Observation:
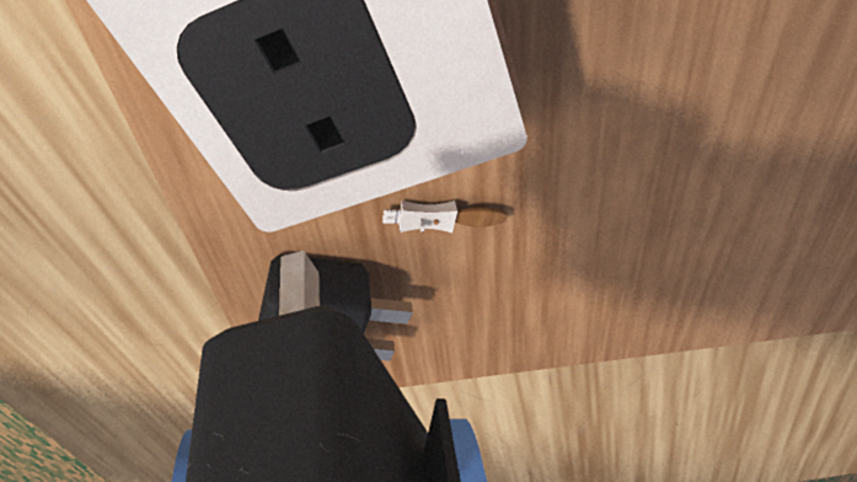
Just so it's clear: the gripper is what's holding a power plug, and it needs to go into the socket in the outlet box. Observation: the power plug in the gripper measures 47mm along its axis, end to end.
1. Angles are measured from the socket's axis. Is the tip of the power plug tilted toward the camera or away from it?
toward
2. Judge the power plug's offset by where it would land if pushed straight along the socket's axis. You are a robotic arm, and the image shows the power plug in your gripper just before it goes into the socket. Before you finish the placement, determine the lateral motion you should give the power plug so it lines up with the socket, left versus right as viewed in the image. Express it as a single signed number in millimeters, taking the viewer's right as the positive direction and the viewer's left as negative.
-3.7 mm
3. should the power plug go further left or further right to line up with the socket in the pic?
further left
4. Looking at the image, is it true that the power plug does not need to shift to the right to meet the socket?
Yes
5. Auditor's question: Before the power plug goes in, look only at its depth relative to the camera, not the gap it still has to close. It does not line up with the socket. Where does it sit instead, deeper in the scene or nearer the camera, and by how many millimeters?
Deeper in the scene, 17.5 mm
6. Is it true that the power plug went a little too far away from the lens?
Yes
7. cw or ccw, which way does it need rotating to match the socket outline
ccw
